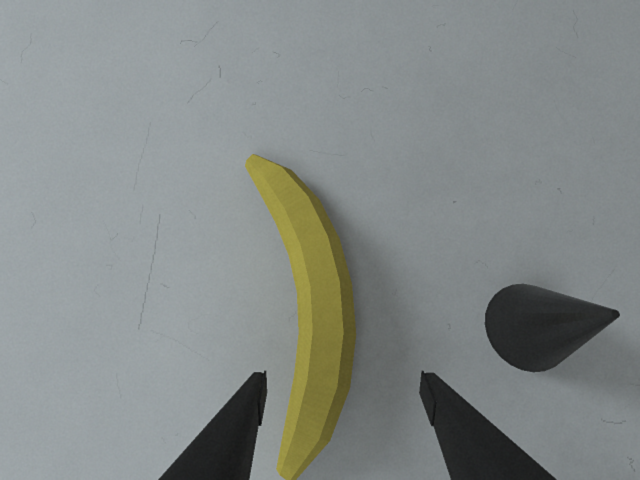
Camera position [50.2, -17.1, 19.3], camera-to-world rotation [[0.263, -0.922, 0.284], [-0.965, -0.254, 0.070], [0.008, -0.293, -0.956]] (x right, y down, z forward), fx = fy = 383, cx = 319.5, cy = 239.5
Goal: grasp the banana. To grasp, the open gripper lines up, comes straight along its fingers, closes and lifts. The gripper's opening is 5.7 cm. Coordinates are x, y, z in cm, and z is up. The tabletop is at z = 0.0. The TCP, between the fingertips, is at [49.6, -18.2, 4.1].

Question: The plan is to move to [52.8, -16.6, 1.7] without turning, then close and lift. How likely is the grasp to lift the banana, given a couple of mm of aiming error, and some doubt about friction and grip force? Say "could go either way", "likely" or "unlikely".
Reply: could go either way

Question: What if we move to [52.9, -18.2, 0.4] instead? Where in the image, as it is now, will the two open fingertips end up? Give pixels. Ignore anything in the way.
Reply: [296, 308] and [413, 308]

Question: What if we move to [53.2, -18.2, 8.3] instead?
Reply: [285, 265] and [480, 266]
